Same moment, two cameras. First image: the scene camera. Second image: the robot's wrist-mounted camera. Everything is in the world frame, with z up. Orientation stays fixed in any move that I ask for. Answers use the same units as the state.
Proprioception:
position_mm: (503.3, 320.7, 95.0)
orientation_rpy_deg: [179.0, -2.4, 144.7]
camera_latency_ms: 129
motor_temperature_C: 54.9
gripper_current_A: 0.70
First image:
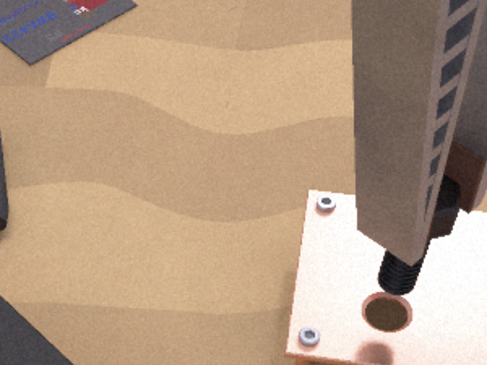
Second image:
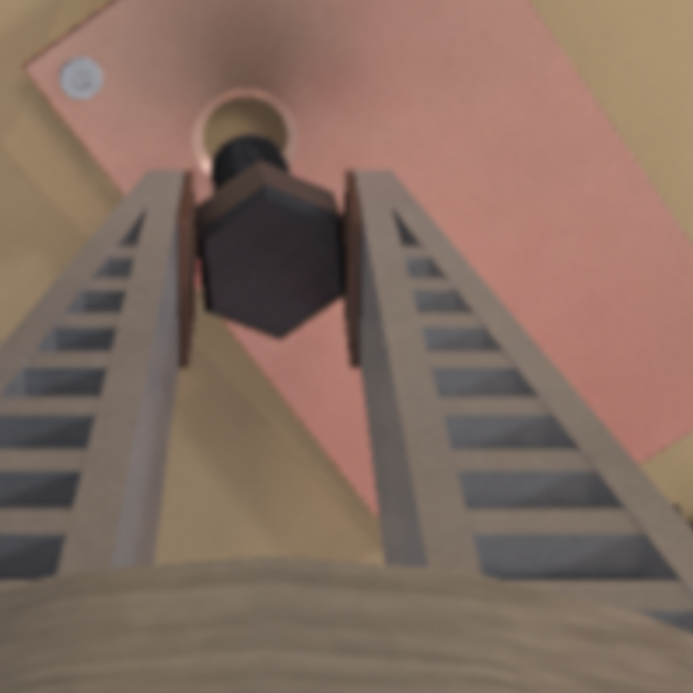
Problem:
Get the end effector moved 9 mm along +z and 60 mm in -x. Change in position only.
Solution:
(-60.0, 0.0, 9.0)
